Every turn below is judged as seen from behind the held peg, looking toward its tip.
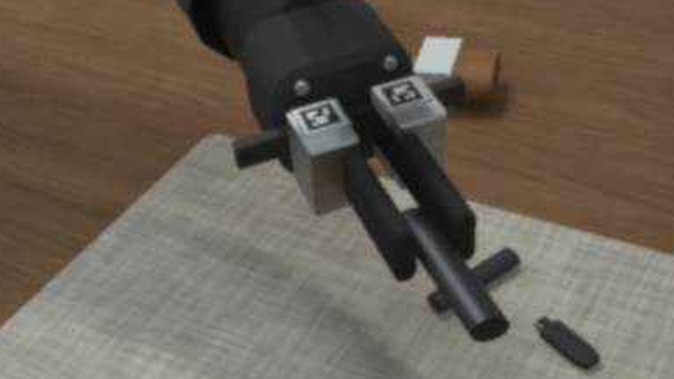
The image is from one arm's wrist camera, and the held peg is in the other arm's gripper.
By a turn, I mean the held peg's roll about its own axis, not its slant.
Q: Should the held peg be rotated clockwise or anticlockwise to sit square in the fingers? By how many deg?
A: Clockwise, 18 deg
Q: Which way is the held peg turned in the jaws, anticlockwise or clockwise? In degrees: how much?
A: Anticlockwise, 18 deg
